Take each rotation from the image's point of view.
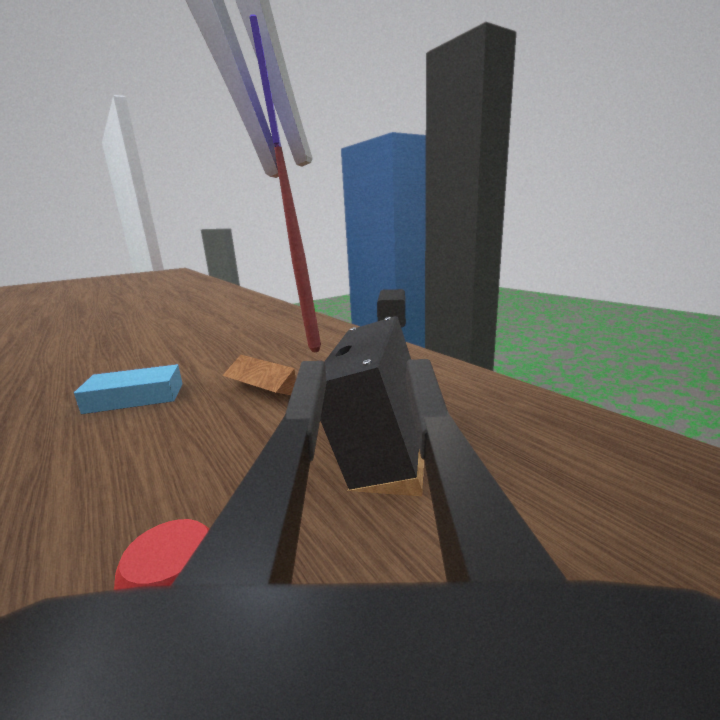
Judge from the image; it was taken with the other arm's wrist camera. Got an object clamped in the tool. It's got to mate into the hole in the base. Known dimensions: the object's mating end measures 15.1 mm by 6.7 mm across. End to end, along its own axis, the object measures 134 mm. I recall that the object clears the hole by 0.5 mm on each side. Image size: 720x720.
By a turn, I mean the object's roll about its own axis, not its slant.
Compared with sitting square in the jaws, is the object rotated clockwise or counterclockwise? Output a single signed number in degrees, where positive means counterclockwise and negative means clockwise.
+17
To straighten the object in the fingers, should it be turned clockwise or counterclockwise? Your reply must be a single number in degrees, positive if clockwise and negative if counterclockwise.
+17
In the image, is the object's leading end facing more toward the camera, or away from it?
away
